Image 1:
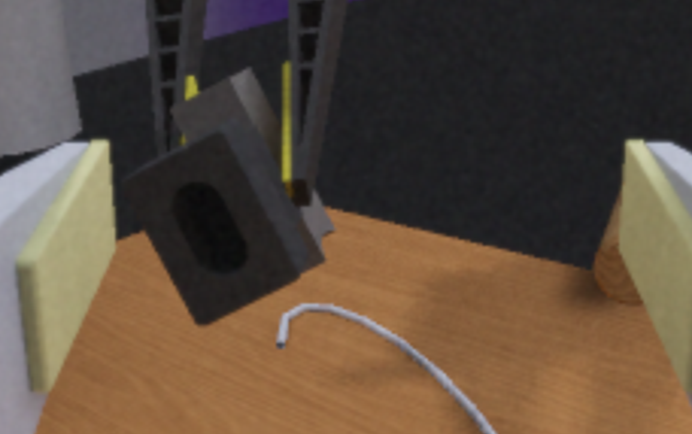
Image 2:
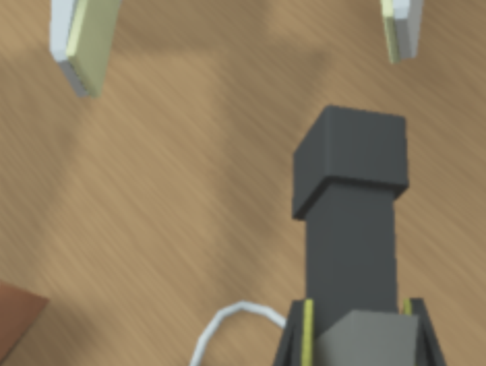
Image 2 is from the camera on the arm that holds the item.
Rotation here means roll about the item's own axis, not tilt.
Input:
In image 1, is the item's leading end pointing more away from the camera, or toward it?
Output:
toward
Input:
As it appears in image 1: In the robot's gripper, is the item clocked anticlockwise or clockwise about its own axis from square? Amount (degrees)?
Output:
20° anticlockwise
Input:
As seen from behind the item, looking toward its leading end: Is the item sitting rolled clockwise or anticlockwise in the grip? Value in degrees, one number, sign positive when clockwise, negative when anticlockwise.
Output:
20
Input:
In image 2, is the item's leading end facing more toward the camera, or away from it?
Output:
away
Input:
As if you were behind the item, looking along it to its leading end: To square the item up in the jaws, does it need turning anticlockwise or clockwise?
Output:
anticlockwise
